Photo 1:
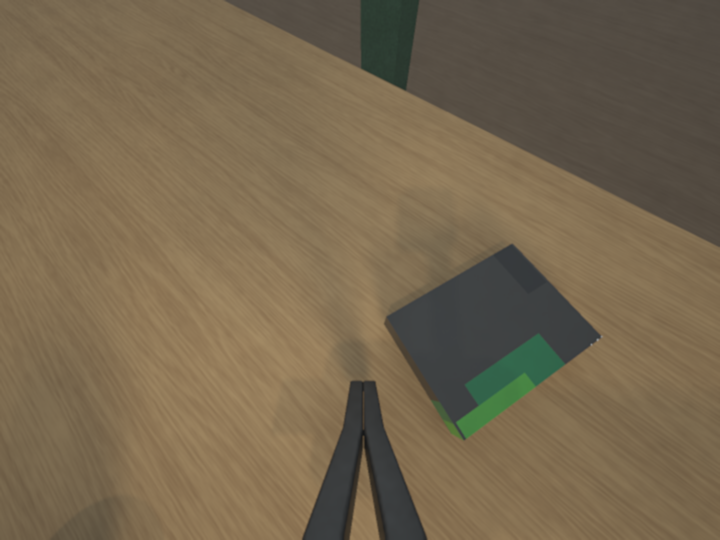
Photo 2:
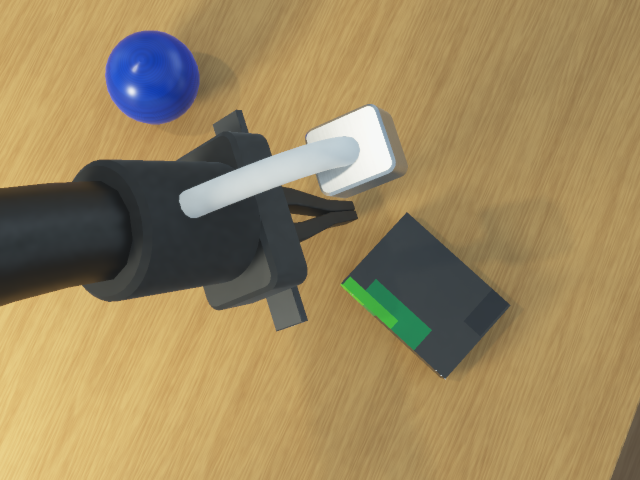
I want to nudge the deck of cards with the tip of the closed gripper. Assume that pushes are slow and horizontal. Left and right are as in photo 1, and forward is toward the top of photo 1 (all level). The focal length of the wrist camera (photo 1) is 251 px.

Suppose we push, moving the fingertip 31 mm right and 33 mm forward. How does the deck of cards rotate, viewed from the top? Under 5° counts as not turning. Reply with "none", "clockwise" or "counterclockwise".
clockwise

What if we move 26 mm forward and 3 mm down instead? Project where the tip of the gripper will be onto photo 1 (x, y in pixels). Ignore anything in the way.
[362, 342]

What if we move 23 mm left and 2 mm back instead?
[319, 394]
